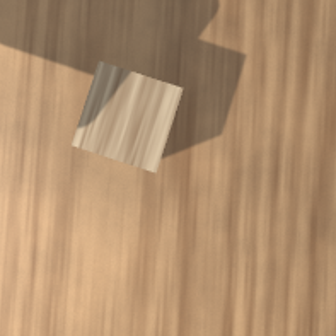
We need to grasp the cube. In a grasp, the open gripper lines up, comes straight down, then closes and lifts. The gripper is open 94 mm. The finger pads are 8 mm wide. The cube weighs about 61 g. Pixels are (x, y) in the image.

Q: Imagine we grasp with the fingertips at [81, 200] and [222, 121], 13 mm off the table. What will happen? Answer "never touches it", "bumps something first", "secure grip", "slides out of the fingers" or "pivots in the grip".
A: slides out of the fingers
